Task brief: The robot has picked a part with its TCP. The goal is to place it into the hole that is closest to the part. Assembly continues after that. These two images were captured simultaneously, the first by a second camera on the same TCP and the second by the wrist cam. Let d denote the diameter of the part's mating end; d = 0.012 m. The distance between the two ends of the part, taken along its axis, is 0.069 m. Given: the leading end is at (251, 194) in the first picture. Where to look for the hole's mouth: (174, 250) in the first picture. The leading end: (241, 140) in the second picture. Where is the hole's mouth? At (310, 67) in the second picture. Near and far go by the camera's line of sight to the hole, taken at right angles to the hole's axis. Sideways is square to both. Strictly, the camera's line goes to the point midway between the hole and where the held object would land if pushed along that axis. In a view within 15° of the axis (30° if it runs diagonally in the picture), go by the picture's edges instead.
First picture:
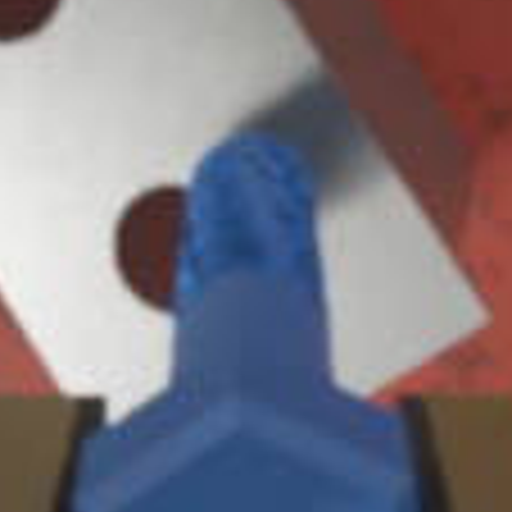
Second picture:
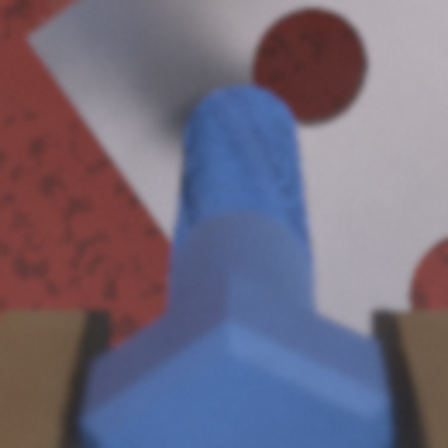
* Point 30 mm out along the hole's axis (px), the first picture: (88, 384)
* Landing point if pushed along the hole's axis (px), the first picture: (256, 186)

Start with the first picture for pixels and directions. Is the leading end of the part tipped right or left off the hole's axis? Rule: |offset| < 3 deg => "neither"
Left
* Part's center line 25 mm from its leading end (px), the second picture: (241, 232)
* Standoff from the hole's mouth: 0.26 cm

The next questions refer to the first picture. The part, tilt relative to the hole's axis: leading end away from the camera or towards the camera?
Away

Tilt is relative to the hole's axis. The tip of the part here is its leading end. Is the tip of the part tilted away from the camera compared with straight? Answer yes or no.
yes
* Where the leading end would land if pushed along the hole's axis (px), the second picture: (236, 132)

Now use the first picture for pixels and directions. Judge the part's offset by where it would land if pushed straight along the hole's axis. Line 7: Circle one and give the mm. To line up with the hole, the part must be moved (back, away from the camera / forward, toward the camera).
Back, away from the camera, 9.6 mm
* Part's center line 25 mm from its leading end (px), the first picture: (251, 296)
